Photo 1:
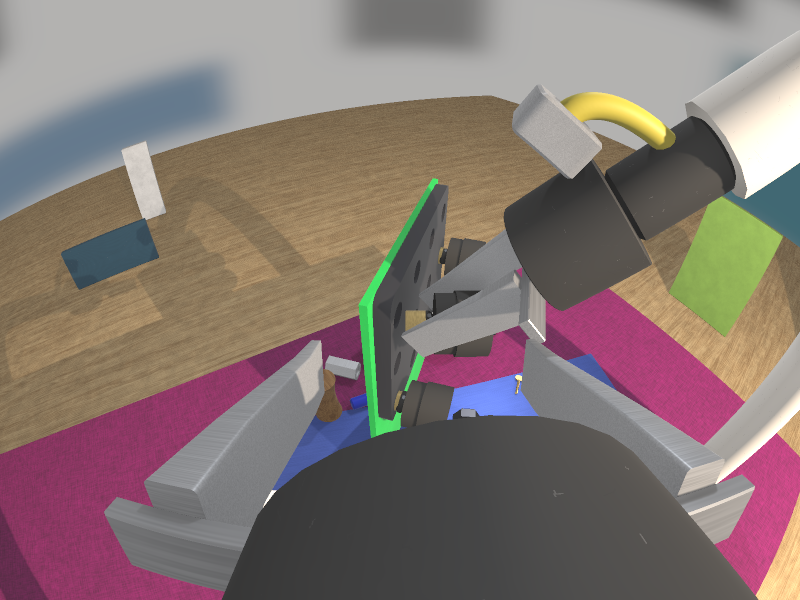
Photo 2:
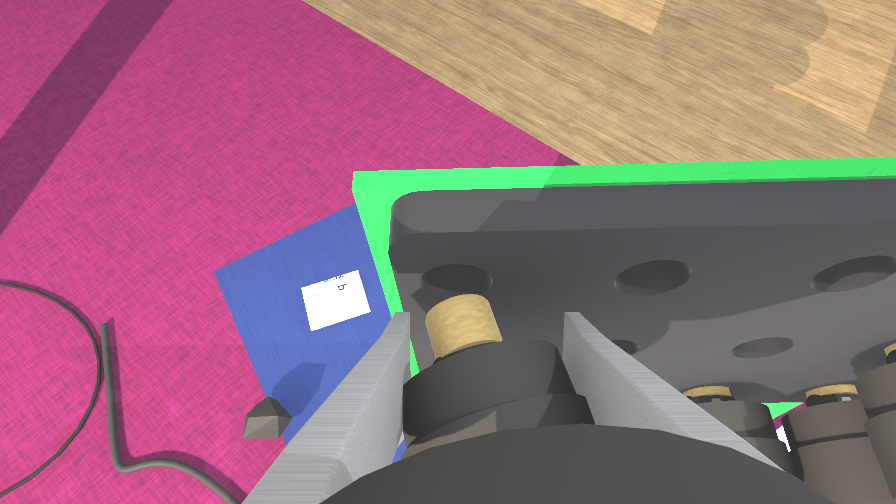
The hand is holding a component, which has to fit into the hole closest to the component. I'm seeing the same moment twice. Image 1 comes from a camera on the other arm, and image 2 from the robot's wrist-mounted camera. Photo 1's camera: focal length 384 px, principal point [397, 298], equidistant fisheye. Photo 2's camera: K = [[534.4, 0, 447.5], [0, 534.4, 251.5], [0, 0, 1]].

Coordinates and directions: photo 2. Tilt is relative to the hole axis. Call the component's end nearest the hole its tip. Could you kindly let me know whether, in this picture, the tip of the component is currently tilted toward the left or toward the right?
The tip is tilted toward the left.

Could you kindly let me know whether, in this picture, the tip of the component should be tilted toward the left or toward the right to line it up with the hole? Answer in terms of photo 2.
The tip should be tilted toward the right.

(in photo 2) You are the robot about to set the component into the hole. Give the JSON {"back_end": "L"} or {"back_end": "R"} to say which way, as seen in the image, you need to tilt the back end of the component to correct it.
{"back_end": "L"}

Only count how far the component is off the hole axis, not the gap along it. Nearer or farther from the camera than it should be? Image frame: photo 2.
farther

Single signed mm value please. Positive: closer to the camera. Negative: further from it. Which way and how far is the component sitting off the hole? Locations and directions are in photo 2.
-6.4

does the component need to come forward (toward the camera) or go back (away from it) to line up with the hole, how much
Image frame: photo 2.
forward, 6.4 mm

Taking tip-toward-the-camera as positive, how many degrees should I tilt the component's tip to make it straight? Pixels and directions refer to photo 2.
2 degrees

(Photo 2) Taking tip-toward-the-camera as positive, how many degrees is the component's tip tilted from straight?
-2 degrees
